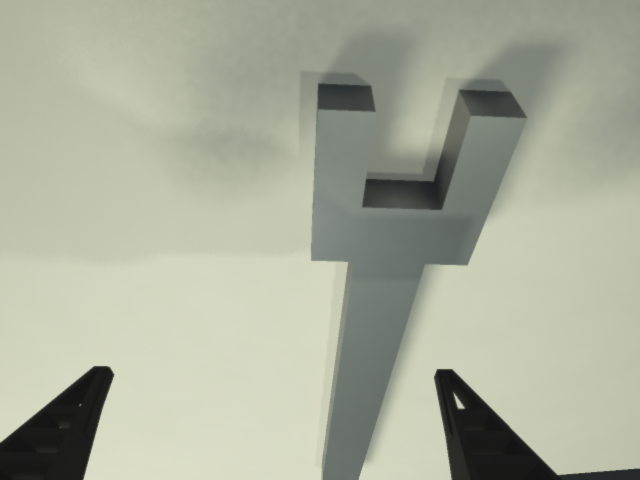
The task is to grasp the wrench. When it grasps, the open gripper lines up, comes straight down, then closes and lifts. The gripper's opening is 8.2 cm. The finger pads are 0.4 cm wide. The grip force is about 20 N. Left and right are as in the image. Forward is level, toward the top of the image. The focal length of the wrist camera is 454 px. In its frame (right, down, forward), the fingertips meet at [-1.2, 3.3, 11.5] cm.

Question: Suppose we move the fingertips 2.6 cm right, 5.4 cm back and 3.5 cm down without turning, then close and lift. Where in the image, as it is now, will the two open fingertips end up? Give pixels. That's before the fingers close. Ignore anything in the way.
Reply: [251, 359] and [461, 361]

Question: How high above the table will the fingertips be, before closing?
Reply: 0.7 cm

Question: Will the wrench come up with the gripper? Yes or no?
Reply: Yes
